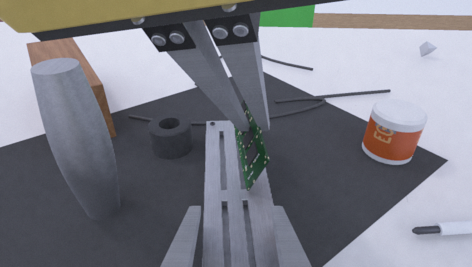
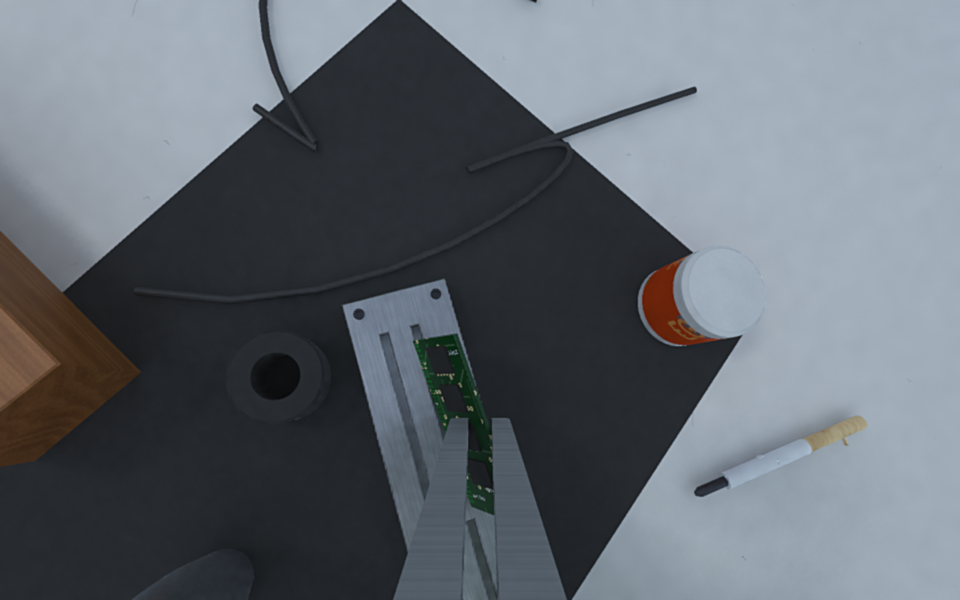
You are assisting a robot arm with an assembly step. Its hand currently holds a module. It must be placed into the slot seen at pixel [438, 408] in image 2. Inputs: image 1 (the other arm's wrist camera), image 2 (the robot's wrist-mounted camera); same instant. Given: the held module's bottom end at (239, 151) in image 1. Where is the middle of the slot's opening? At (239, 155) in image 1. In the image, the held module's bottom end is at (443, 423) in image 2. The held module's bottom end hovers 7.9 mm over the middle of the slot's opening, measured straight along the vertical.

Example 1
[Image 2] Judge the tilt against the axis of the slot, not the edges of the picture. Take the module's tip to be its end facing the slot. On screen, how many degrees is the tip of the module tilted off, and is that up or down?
2°, up
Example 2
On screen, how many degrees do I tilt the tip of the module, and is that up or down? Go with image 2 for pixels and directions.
2°, down
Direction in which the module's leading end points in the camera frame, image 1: [-0.38, 0.69, 0.61]
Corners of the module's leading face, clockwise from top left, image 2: (413, 344), (417, 342), (473, 501), (470, 503)
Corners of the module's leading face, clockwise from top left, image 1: (232, 121), (234, 121), (248, 189), (246, 189)
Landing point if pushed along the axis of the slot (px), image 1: (239, 160)
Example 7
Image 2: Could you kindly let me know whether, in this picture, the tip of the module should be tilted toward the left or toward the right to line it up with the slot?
The tip should be tilted toward the right.
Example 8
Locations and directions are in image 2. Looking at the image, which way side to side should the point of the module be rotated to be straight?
Right
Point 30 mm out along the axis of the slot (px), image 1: (240, 121)
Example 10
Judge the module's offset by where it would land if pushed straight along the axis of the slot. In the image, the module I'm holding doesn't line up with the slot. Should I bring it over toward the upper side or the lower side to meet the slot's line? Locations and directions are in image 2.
upper
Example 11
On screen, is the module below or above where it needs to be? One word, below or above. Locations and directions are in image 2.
below
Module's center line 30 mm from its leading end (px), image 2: (489, 430)
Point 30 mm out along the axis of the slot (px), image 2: (448, 410)
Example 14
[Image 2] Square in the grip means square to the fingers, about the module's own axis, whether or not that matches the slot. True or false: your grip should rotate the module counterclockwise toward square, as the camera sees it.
False
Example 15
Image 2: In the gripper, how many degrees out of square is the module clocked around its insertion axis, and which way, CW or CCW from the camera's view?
23° CCW
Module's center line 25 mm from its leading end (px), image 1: (254, 126)
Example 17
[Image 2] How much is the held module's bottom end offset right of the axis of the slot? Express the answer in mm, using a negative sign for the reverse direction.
1.1
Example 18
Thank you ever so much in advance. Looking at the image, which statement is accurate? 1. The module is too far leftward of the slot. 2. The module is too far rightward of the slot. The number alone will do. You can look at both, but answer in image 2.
2
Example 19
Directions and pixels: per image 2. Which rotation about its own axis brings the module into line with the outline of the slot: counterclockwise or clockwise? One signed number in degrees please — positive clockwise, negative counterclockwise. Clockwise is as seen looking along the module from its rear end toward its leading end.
6
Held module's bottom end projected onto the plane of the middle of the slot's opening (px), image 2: (441, 422)
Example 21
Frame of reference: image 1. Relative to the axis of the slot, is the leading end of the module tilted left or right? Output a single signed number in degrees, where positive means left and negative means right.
22
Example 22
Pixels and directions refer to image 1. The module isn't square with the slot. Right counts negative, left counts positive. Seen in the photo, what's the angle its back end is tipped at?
-22°
